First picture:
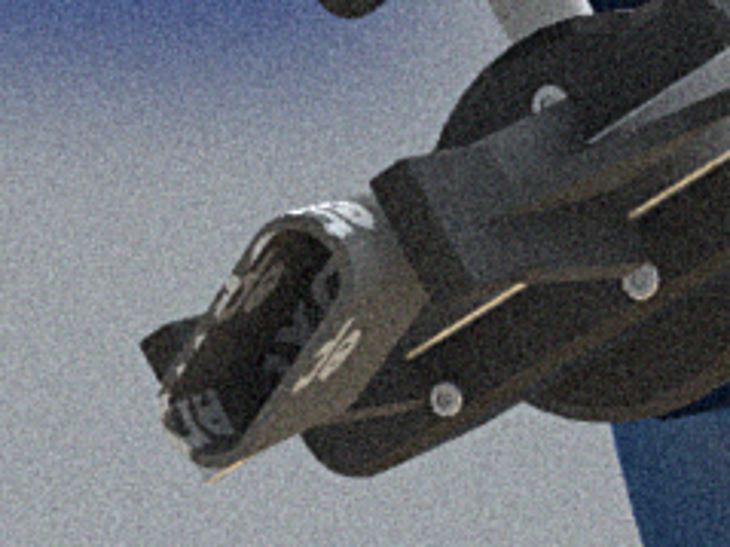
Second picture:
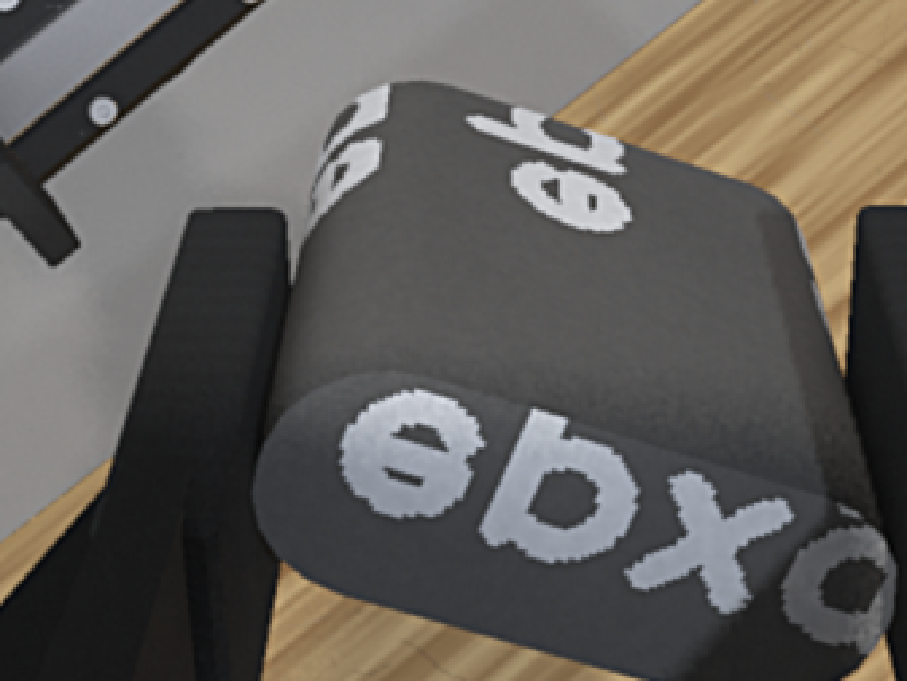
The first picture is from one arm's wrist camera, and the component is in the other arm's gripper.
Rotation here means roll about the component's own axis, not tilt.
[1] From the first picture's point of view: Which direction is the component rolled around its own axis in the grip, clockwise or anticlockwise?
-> Anticlockwise

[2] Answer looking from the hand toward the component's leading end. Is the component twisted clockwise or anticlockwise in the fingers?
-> Clockwise

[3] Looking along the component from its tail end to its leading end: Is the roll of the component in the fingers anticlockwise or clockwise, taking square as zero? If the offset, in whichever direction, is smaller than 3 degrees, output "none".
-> Clockwise

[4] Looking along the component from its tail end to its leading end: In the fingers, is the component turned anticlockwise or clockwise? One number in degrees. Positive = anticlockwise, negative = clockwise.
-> -21
